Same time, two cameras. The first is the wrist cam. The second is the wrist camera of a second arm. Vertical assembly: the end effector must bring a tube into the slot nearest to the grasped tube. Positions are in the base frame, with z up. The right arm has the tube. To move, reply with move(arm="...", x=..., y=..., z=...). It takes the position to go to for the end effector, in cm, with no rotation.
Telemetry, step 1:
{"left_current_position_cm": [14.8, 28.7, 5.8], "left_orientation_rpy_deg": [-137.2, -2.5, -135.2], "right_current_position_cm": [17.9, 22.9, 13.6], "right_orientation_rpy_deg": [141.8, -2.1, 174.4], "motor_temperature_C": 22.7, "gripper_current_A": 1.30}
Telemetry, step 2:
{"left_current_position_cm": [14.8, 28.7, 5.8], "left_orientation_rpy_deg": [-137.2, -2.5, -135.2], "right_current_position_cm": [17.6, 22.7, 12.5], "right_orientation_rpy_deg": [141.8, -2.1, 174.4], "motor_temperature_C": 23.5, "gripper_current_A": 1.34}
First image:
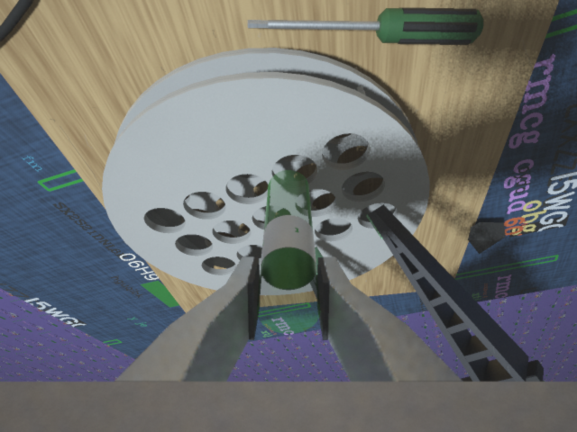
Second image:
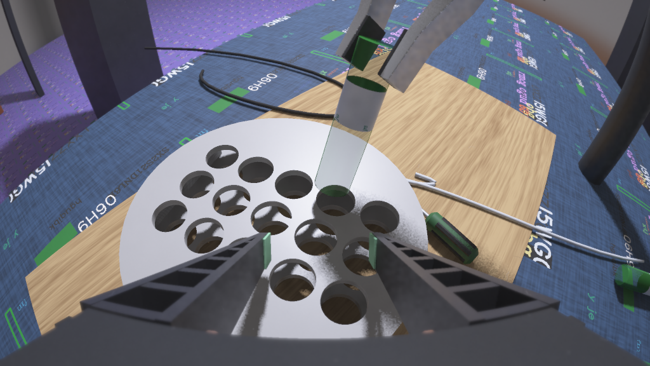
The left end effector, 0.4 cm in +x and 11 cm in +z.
move(arm="left", x=15.2, y=28.7, z=16.8)

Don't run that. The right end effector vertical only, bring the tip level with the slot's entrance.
move(arm="right", x=17.6, y=22.7, z=11.4)

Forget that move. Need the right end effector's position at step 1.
[17.9, 22.9, 13.6]
